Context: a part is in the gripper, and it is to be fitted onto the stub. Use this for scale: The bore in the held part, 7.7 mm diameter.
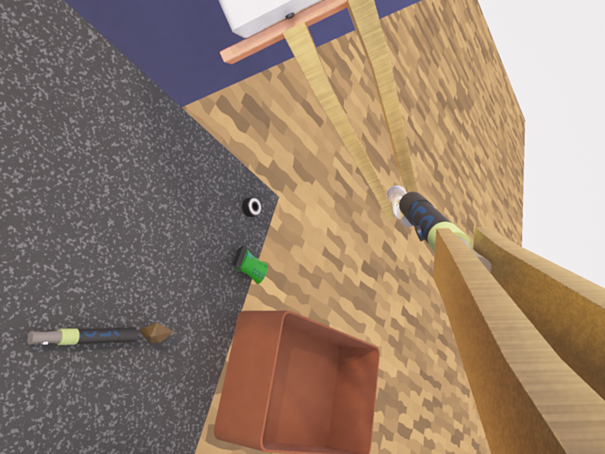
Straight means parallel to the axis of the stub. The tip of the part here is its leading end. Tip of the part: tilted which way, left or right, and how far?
6° to the left
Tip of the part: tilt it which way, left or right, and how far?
6° to the right
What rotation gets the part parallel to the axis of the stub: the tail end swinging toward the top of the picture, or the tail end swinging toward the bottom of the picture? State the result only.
Up
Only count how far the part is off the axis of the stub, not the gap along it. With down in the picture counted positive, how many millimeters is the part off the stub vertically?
-8.9 mm
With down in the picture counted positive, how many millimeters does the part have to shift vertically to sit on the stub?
8.9 mm
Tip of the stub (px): (408, 220)
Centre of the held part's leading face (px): (412, 204)
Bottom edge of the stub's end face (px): (408, 227)
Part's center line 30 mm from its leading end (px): (428, 221)
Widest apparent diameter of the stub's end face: 15 px
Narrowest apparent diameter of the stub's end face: 14 px
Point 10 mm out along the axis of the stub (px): (411, 225)
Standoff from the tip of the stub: 3.8 mm
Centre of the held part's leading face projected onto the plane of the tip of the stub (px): (411, 202)
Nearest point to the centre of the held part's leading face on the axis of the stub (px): (409, 222)
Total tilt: 6°
